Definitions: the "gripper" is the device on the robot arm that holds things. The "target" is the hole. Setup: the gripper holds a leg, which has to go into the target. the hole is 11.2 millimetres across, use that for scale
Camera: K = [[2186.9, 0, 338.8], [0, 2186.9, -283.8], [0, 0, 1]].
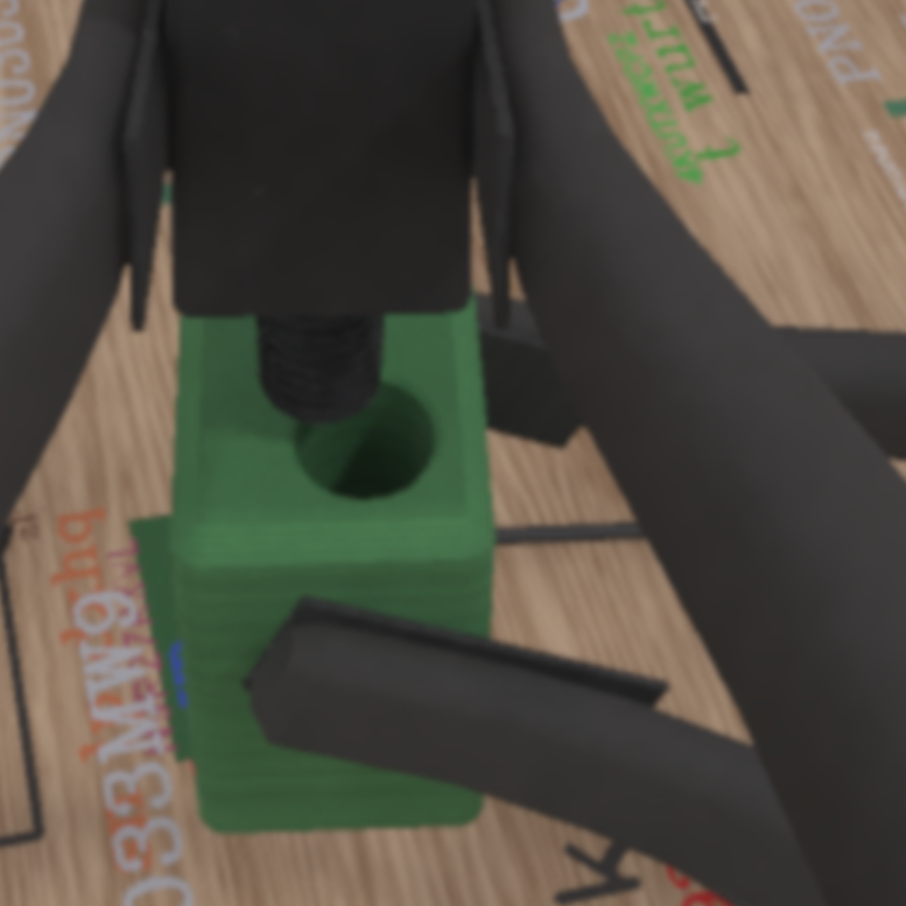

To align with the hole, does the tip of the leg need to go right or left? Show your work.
Tip at [320, 374], hole at [363, 433]
Gap along the axis ≈ 3.7 mm
Pushed straight in, it lands at [321, 404]
Its miss has a component of 41.8 px left
Scale that way ≈ 12.68 px/mm
Offset = 41.8 / 12.68 = 3.3 mm
So: right

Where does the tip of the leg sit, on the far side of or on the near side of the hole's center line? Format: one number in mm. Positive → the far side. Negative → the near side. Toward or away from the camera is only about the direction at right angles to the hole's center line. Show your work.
Tip at [320, 374], hole at [363, 433]
Gap along the axis ≈ 3.7 mm
Pushed straight in, it lands at [321, 404]
Its miss has a component of 30.0 px to the far side
Scale that way ≈ 10.69 px/mm
Offset = 30.0 / 10.69 = 2.8 mm
So: 2.8

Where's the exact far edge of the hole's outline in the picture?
[361, 374]

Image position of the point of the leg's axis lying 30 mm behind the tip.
[319, 103]

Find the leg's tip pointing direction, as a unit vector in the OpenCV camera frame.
[0.00, 0.81, 0.58]

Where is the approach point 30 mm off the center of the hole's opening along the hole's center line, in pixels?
[359, 167]

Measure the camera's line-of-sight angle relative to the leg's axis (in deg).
38°

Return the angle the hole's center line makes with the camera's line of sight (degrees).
36°

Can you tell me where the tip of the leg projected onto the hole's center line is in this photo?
[363, 403]
